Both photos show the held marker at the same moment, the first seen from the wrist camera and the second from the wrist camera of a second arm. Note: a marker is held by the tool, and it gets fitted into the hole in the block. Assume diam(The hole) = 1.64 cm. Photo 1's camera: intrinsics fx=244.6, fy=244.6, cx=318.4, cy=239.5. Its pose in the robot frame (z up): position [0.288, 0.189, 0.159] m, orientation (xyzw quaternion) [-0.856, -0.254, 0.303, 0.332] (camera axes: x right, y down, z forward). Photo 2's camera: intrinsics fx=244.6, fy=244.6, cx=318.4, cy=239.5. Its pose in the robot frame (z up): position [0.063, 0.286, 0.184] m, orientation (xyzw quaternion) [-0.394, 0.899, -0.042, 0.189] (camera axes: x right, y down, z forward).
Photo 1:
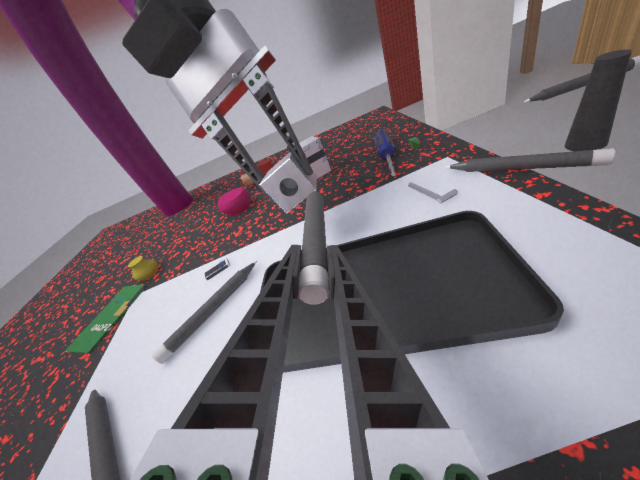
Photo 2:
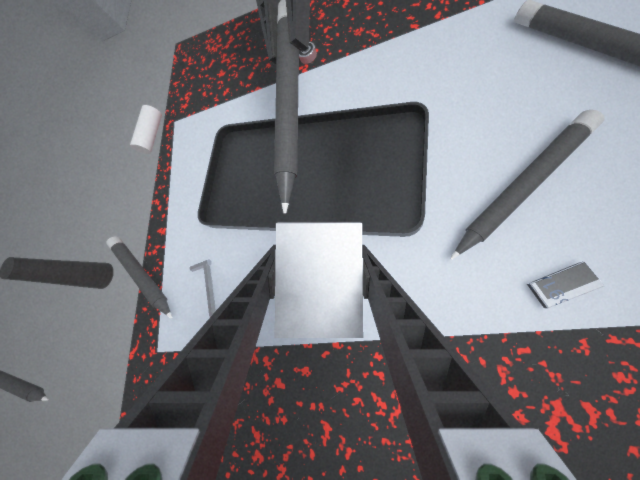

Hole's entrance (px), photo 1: [288, 187]
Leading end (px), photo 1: [314, 190]
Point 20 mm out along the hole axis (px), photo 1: [286, 195]
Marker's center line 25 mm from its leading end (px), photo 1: [314, 201]
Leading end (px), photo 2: [284, 213]
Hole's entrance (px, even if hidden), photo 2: [317, 227]
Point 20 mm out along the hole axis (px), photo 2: [317, 187]
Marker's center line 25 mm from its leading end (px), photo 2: [285, 169]
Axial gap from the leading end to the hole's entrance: 9.8 mm
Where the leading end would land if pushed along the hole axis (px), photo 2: [284, 231]
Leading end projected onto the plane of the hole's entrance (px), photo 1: [315, 187]

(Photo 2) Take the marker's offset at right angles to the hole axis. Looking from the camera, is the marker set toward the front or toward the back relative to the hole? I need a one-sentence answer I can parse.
It is set toward the back.

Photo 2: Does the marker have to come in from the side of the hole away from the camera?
Yes

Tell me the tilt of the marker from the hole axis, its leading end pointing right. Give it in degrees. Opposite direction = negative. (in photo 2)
0

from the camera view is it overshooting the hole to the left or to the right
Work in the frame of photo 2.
to the left

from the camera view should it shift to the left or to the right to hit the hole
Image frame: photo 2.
to the right

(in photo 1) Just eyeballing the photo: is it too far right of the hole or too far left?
It's too far right.

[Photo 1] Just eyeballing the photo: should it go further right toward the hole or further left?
It should go further left.
